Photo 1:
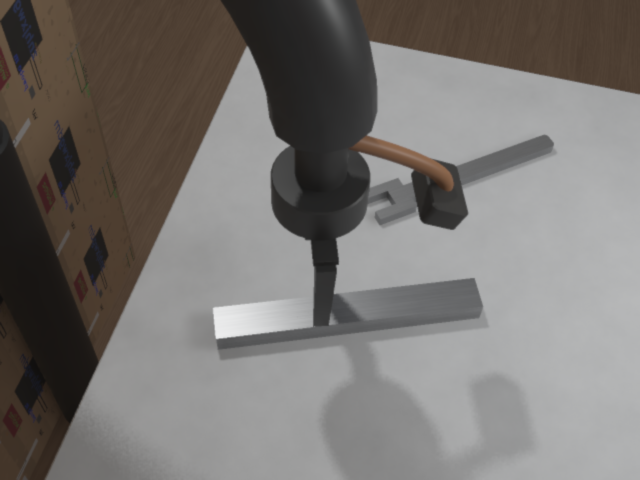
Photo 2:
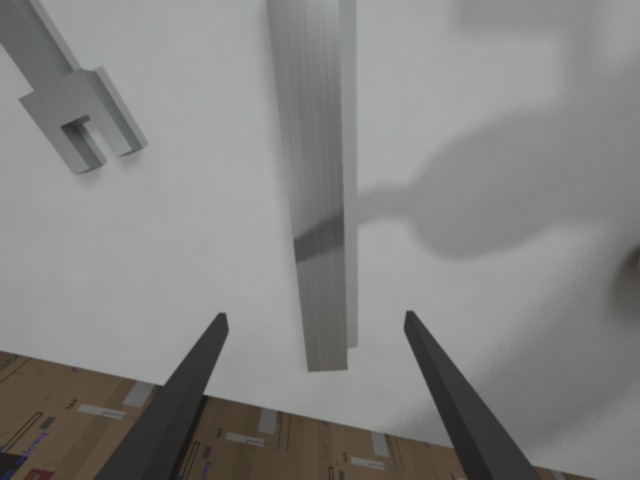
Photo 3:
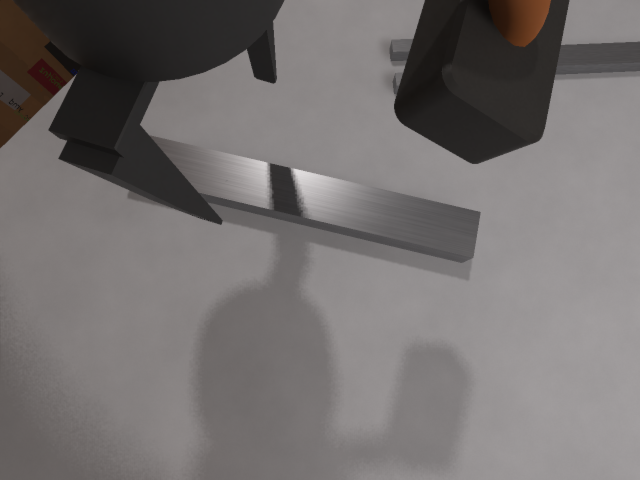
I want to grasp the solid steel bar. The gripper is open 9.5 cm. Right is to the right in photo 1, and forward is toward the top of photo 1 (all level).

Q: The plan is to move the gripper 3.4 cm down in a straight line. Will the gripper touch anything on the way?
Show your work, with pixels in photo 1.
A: Path of the gripper's tip: [316, 280] to [315, 300]
Height above the table: 7.3 cm to 3.8 cm
Nothing is in the way.
Answer: No.
